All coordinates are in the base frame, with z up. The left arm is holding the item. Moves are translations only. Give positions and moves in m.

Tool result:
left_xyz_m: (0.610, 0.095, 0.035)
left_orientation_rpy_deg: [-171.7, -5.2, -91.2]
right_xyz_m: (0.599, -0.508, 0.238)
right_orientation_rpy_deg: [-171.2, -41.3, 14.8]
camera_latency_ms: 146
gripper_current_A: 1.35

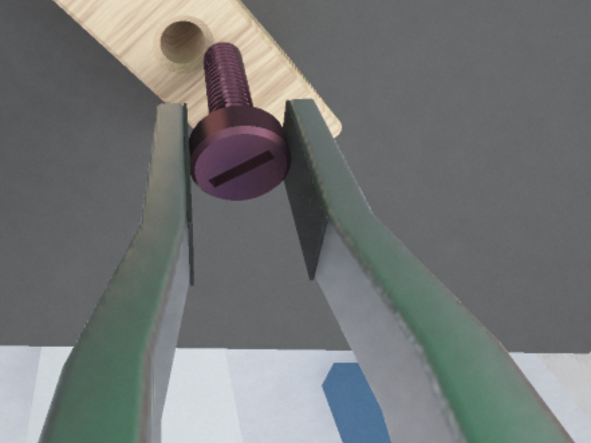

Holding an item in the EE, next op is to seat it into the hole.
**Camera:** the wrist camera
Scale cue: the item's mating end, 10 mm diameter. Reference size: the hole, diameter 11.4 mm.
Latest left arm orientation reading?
[-171.7, -5.2, -91.2]
